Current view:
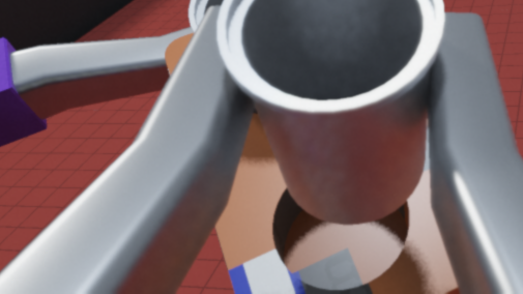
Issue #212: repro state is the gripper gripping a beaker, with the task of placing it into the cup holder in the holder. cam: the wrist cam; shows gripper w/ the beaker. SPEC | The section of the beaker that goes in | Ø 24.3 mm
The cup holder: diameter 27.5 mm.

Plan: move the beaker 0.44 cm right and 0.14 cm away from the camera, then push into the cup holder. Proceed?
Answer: No. That move goes the wrong way. Shift the beaker 0.44 cm left and 0.14 cm away from the camera. Then push it straight in.
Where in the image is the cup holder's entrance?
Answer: [341, 219]
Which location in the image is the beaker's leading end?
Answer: [354, 155]
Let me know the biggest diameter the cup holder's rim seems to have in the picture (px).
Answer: 141 px
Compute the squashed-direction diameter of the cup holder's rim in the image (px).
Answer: 129 px
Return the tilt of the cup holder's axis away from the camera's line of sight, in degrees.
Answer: 23.7°
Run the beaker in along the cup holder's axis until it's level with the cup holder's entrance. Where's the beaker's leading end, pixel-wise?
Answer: [364, 220]
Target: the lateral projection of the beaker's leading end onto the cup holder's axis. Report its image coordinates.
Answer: [327, 153]
